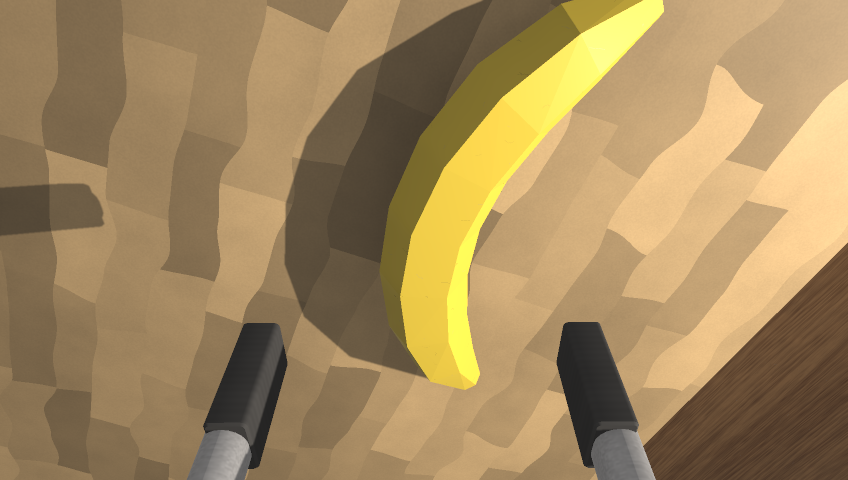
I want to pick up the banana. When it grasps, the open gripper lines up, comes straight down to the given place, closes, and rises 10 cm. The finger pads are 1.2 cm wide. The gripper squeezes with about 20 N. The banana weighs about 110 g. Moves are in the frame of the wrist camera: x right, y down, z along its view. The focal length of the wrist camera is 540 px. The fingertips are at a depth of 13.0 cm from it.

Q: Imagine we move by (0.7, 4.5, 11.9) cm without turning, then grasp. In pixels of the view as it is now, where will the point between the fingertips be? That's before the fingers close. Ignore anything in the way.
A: (437, 392)

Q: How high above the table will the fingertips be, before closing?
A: 1.7 cm

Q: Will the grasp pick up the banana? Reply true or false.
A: false
